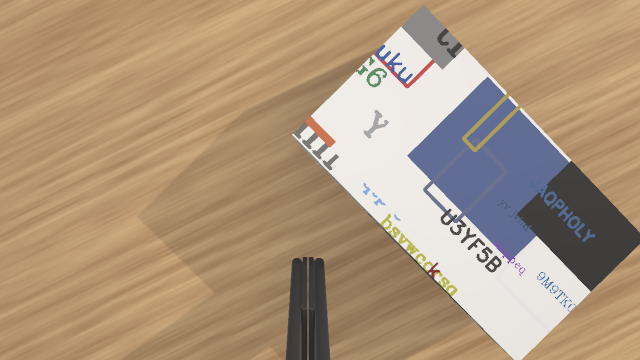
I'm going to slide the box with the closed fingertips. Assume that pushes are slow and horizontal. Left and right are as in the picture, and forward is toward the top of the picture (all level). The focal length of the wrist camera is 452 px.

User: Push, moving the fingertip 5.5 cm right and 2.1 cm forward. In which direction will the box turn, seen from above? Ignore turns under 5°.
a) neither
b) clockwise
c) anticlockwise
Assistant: c

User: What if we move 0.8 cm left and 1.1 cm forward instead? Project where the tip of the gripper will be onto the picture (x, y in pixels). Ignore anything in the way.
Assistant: (282, 255)

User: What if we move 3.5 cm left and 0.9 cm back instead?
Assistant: (196, 318)

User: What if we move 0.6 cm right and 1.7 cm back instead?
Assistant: (325, 343)
